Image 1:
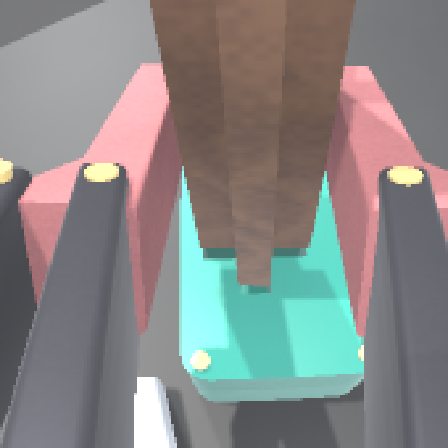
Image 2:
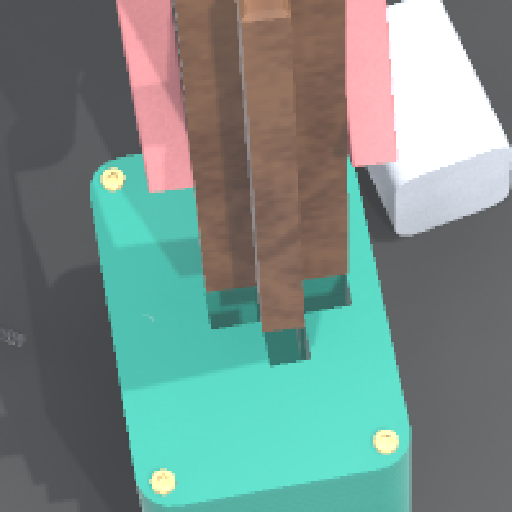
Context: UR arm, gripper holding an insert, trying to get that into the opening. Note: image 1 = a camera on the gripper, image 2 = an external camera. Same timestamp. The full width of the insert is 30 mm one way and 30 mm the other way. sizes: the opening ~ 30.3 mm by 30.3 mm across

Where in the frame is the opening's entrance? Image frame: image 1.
x=254, y=243
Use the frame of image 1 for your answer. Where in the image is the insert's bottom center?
x=254, y=234
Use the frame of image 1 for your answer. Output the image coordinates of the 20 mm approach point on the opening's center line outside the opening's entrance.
x=254, y=218
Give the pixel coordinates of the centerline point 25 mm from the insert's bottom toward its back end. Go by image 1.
x=254, y=198
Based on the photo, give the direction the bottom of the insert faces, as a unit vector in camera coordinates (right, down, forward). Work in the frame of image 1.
[0.03, 0.53, 0.85]
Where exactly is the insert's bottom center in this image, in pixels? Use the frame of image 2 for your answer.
x=275, y=266
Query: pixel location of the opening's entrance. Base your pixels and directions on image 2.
x=278, y=298
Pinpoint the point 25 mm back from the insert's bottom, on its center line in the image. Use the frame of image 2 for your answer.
x=271, y=213
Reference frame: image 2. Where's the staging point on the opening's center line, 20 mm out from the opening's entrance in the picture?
x=275, y=256
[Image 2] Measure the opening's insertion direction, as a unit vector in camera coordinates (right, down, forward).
[0.01, 0.52, 0.86]
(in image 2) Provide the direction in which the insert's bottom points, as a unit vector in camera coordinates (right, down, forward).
[0.00, 0.51, 0.86]
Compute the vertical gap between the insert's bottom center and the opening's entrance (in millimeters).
11.9
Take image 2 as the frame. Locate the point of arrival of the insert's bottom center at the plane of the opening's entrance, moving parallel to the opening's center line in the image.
x=277, y=291
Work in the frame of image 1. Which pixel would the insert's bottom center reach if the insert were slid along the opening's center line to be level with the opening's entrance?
x=254, y=248
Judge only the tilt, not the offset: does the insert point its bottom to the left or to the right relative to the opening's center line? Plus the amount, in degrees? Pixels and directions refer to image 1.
1° right
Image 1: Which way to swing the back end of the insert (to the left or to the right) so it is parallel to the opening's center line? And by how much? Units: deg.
1° right
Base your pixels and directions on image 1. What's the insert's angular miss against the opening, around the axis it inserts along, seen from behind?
3 degrees clockwise
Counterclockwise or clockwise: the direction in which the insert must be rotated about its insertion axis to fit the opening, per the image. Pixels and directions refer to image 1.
counterclockwise
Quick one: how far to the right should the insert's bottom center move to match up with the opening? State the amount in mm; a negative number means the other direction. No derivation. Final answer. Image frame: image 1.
-0.1
